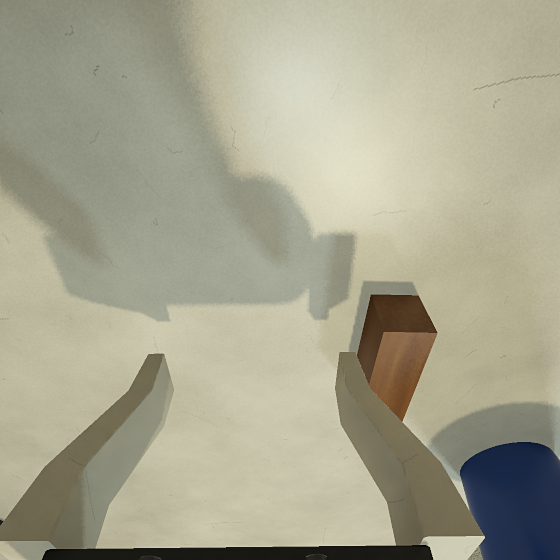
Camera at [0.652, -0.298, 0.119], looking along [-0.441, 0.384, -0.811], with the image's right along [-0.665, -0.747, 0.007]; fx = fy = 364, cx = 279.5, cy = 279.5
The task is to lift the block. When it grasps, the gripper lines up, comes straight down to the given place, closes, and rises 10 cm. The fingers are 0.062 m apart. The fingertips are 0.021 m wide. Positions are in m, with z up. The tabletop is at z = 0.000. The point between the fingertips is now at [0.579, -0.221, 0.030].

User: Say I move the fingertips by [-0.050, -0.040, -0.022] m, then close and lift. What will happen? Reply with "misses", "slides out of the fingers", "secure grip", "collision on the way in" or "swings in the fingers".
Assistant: secure grip
